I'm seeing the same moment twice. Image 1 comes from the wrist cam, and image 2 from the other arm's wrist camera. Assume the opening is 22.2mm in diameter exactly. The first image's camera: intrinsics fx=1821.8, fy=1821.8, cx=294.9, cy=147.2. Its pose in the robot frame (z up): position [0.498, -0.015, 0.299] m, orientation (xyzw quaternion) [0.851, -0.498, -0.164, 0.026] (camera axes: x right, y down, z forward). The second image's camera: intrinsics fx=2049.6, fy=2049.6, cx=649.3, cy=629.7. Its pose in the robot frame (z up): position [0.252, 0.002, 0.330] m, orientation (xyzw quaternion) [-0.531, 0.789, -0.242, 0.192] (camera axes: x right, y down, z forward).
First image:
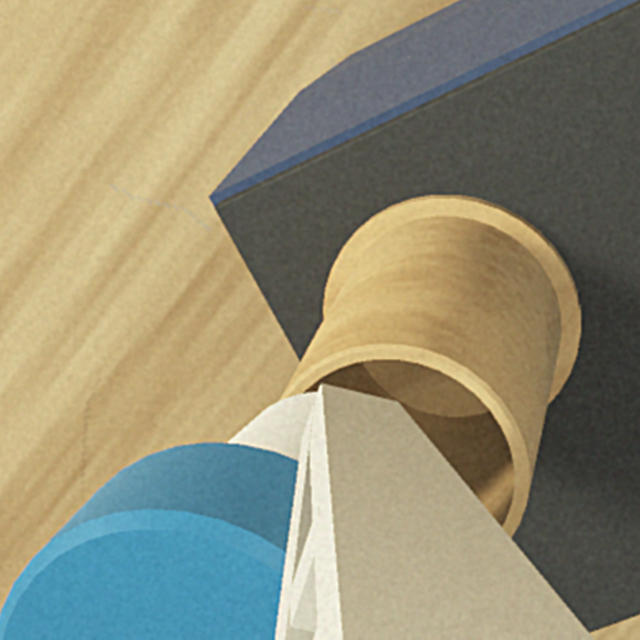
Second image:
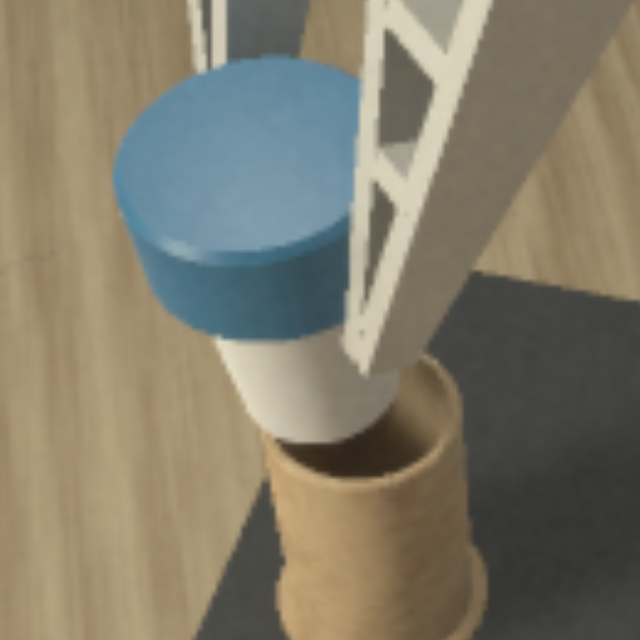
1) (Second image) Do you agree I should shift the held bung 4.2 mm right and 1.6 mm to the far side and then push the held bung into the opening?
No. Tilt the held bung's rear end 5.0° right, pivoting on its tip. Then make that move, and push it straight in.
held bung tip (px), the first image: [332, 491]
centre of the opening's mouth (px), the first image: [394, 470]
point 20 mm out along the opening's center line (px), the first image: [354, 579]
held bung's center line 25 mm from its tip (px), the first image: [239, 628]
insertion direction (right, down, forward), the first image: [0.22, -0.28, 0.94]
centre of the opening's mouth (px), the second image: [360, 409]
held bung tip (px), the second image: [321, 381]
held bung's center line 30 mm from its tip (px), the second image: [269, 202]
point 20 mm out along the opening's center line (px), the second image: [345, 294]
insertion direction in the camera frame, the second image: [-0.03, 0.57, 0.82]
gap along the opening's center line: 7.7 mm
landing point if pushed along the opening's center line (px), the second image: [327, 423]
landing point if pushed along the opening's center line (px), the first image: [348, 453]

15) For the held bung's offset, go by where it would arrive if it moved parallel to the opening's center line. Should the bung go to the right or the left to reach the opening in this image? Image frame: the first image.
The right

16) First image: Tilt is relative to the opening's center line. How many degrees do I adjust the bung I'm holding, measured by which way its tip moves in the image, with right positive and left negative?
-5.2°
